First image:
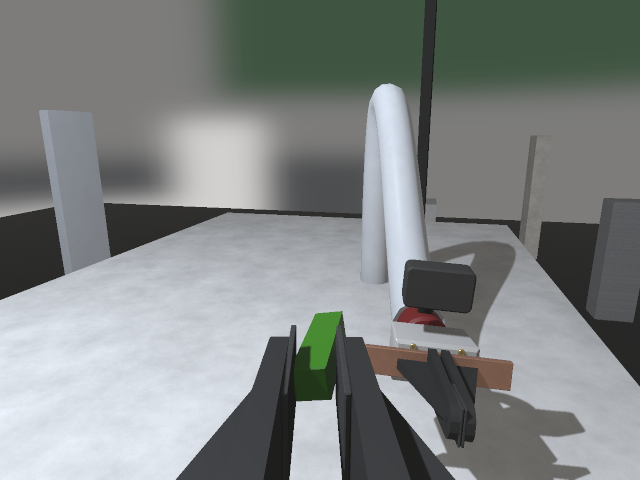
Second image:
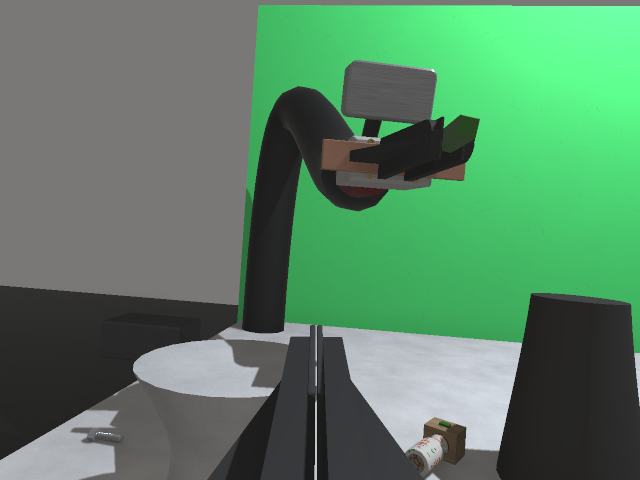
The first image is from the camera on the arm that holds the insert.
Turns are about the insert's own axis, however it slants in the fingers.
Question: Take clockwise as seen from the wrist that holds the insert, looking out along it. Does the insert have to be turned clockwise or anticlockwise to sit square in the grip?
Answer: Clockwise
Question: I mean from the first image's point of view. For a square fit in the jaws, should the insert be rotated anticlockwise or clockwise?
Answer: Clockwise
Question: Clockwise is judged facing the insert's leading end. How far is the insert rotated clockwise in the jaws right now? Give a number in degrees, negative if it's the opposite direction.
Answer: 9
